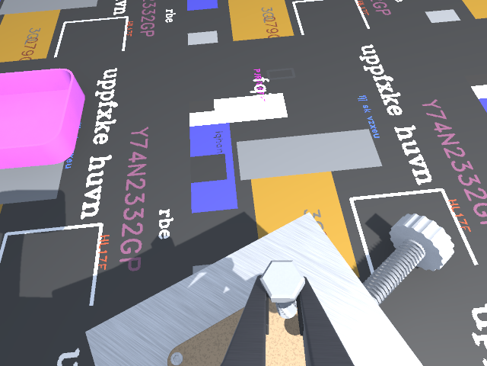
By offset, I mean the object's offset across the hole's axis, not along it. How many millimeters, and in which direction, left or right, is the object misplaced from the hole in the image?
4 mm, left
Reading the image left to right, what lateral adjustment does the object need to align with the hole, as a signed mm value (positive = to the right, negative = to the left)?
+4 mm
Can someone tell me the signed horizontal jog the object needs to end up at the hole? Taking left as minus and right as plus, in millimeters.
+4 mm
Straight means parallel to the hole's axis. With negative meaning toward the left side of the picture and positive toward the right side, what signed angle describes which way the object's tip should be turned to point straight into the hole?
-6°
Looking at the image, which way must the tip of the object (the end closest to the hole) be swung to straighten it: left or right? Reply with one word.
left
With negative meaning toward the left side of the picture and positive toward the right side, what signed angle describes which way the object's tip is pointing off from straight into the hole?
+6°
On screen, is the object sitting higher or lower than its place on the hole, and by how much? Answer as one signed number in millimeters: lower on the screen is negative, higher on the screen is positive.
+6 mm
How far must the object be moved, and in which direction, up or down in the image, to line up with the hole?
6 mm down
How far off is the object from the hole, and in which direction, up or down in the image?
6 mm up
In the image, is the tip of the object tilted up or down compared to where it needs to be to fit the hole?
down
